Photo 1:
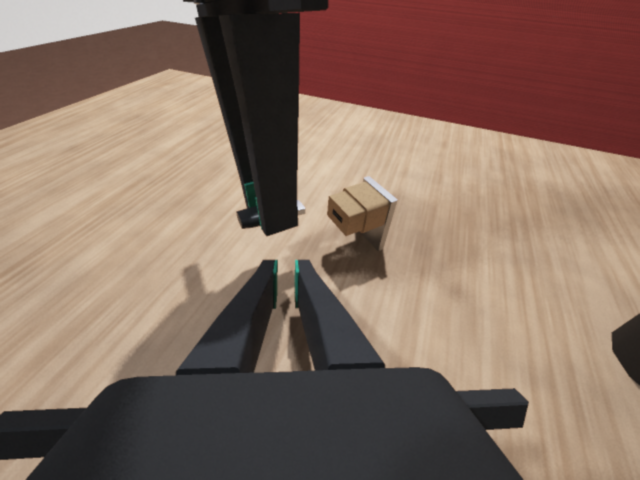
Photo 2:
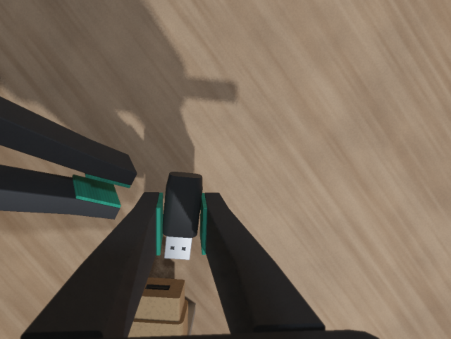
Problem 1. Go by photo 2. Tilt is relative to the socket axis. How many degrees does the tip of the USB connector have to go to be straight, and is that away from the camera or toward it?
3°, toward the camera
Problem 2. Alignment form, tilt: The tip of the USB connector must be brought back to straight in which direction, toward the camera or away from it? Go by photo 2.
The tip must be brought back 3° toward the camera.
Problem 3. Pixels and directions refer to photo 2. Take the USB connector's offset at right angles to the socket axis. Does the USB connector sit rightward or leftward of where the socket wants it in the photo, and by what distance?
Rightward, 9.3 mm
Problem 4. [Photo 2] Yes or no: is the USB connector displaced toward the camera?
Yes
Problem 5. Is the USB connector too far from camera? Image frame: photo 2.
No
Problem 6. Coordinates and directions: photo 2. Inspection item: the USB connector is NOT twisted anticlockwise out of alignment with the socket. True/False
False
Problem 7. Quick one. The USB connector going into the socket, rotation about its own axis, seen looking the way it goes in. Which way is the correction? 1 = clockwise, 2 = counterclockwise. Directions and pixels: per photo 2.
1
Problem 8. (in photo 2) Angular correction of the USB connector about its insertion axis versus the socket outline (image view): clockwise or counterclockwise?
clockwise
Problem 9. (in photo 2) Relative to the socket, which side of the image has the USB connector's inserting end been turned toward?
Left
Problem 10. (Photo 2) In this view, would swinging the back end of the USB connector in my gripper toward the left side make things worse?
No
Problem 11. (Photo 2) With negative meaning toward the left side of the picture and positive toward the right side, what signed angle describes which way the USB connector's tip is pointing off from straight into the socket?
-5°
